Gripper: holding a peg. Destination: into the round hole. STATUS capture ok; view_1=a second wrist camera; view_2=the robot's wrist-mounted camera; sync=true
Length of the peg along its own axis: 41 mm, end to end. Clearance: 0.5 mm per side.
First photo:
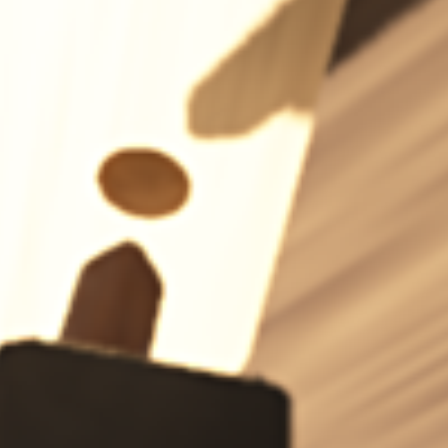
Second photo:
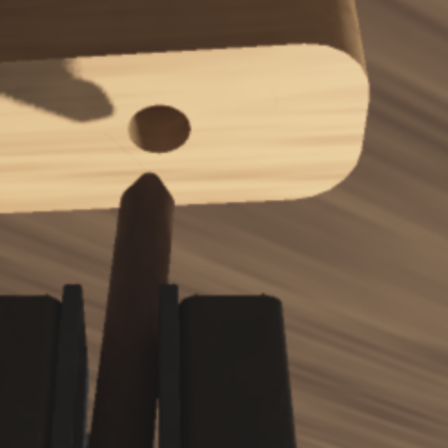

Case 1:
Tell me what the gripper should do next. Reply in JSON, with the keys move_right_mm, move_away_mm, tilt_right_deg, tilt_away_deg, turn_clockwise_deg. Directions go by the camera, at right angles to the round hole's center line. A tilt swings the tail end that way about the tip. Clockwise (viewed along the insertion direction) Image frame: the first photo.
{"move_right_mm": -0.2, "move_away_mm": 0.9, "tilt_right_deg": 1, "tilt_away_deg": 4, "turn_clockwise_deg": 0}
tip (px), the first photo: (130, 251)
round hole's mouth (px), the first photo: (144, 183)
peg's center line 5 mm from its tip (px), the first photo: (114, 309)
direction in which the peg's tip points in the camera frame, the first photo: [0.05, -0.58, 0.81]
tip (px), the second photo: (149, 179)
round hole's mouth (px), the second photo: (159, 129)
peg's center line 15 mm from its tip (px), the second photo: (136, 307)
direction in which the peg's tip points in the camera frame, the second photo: [0.10, -0.83, 0.54]
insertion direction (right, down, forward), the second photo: [0.02, -0.83, 0.55]
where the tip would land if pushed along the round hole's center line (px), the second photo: (150, 128)
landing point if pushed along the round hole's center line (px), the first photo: (149, 174)

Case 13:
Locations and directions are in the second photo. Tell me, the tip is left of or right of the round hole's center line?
left

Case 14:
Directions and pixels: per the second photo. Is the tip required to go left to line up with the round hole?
no
